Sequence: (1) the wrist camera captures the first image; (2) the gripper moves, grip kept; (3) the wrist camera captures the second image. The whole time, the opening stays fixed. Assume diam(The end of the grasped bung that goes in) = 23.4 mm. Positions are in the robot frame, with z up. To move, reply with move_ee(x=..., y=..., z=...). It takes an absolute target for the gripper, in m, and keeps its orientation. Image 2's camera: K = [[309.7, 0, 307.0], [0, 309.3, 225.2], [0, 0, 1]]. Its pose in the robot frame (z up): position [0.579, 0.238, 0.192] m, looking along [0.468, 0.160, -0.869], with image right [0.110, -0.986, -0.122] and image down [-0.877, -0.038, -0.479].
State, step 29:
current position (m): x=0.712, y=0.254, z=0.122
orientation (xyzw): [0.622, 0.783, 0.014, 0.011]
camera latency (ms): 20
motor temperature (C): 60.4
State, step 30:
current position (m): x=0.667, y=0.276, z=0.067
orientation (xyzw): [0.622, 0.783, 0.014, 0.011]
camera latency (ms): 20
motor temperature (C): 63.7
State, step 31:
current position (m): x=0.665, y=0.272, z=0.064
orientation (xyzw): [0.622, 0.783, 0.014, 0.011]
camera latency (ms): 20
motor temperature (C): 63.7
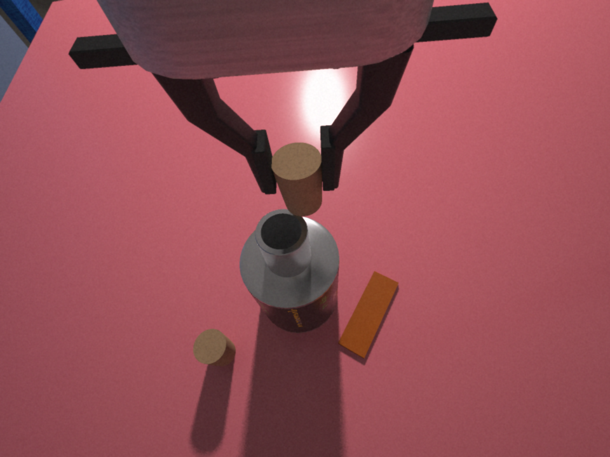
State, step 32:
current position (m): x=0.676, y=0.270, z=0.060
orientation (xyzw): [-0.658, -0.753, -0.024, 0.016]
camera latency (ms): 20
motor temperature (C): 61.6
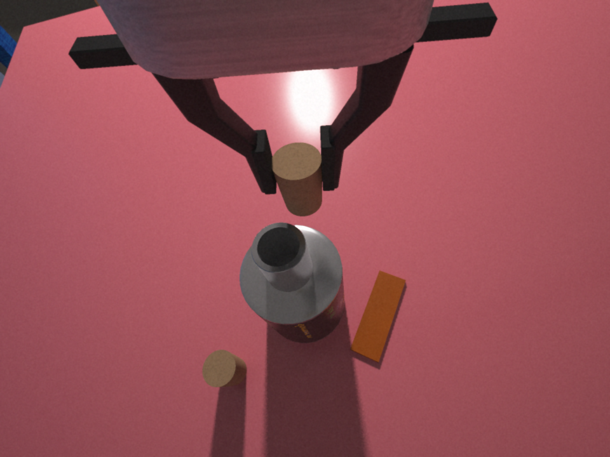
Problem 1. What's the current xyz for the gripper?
x=0.676, y=0.270, z=0.060

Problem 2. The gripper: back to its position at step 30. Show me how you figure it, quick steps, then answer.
Now at x=0.676, y=0.270, z=0.060
Move by x=-0.009, y=0.006, z=0.007
x: 0.676 - 0.009 = 0.667
y: 0.270 + 0.006 = 0.276
z: 0.060 + 0.007 = 0.067
Final answer: move_ee(x=0.667, y=0.276, z=0.067)
